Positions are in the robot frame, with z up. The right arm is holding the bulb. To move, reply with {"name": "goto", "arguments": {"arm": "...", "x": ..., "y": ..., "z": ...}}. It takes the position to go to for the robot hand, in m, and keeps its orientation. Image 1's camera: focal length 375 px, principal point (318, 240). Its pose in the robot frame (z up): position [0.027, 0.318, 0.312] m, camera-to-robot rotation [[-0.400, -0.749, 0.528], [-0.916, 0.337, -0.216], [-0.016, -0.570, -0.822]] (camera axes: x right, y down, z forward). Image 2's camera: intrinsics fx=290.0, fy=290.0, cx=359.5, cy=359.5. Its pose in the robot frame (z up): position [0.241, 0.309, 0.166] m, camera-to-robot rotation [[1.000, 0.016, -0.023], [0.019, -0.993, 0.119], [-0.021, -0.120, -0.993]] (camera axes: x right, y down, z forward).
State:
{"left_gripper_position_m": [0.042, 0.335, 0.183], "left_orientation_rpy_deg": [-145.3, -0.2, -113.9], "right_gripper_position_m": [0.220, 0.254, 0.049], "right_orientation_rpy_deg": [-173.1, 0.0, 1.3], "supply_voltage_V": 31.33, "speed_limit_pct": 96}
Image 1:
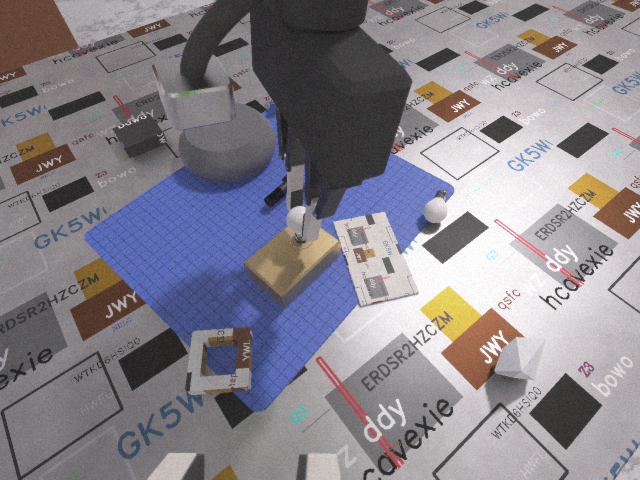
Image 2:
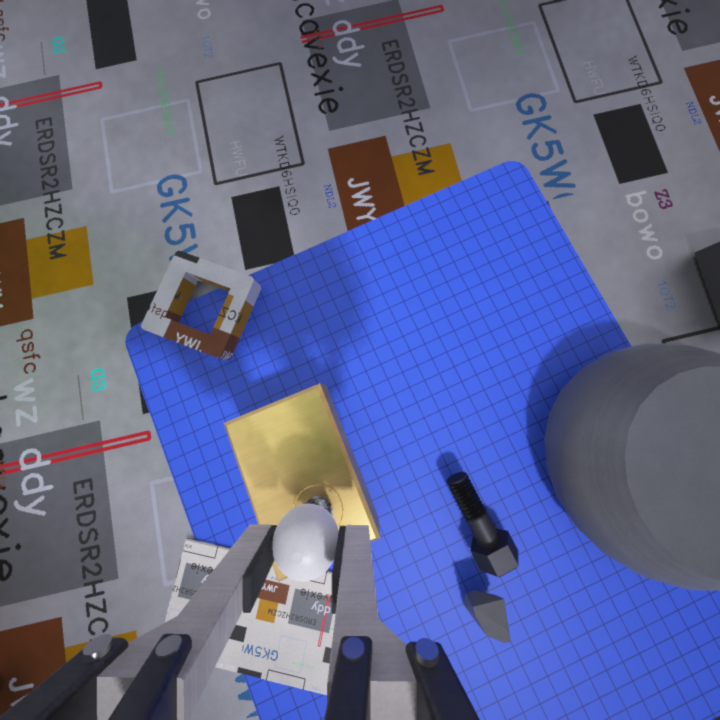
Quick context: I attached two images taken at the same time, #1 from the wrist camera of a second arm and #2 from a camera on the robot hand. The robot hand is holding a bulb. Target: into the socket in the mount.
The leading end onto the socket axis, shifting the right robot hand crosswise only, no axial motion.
{"name": "goto", "arguments": {"arm": "right", "x": 0.219, "y": 0.254, "z": 0.049}}
